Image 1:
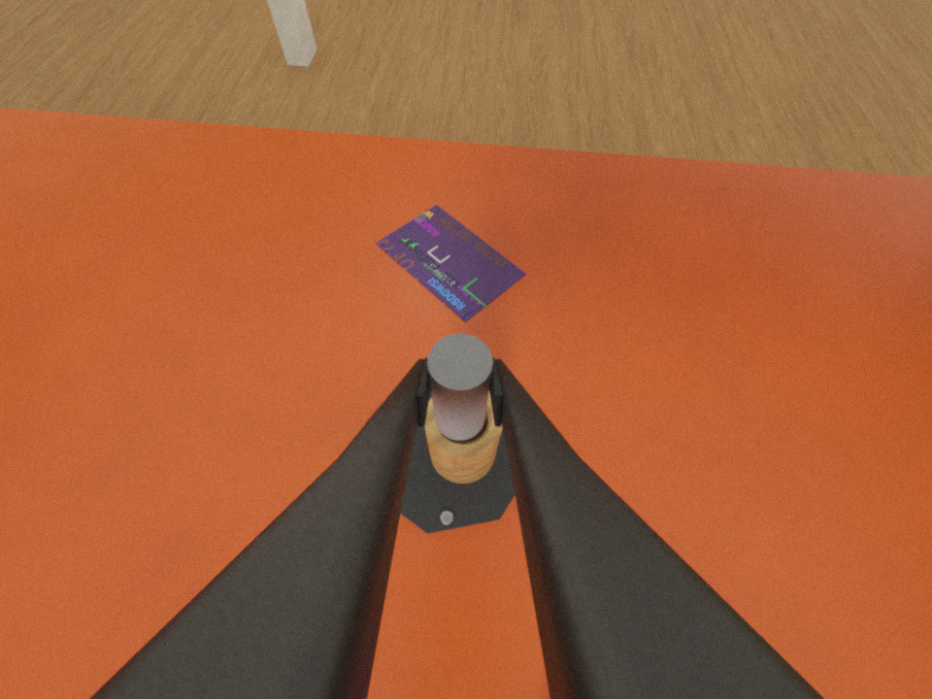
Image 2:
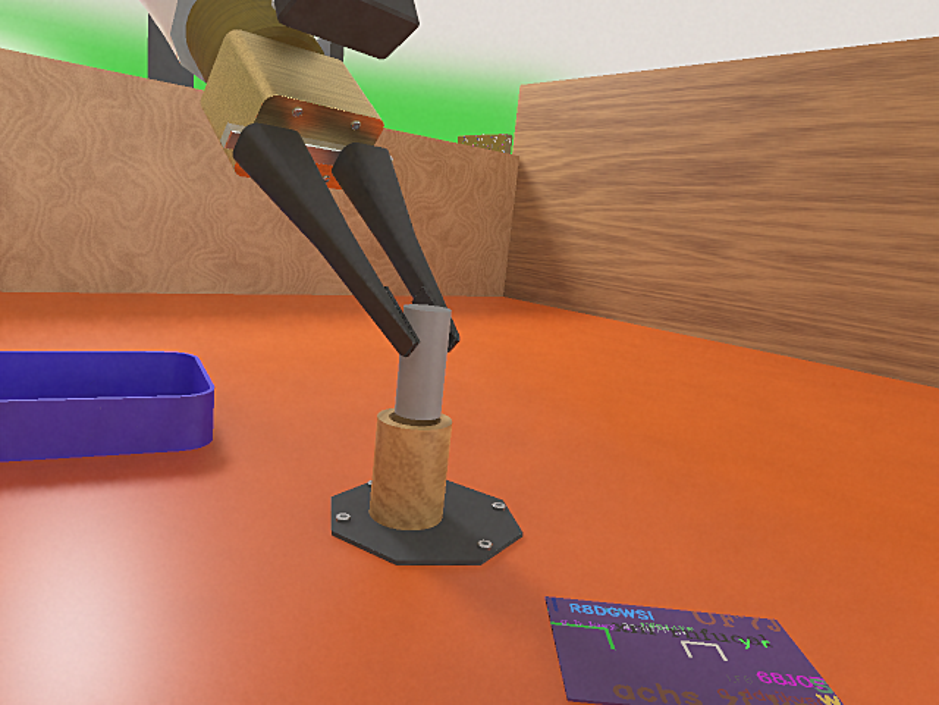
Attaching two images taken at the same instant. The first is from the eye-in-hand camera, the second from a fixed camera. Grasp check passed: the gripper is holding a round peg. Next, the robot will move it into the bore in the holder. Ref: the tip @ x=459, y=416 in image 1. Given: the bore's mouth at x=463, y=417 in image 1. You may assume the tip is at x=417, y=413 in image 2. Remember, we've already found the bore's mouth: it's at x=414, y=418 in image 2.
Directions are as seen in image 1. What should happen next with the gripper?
Shift the round peg 2 mm to the right. Then push it straight in.
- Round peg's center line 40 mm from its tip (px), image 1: x=460, y=370
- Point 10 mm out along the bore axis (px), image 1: x=464, y=408
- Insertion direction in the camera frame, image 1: [-0.03, 0.48, 0.87]
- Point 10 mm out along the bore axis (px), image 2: x=417, y=396
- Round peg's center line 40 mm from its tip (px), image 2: x=426, y=322
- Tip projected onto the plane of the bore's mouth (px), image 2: x=417, y=417
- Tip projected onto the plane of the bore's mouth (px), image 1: x=459, y=418
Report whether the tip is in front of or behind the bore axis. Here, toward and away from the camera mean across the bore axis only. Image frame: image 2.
Behind
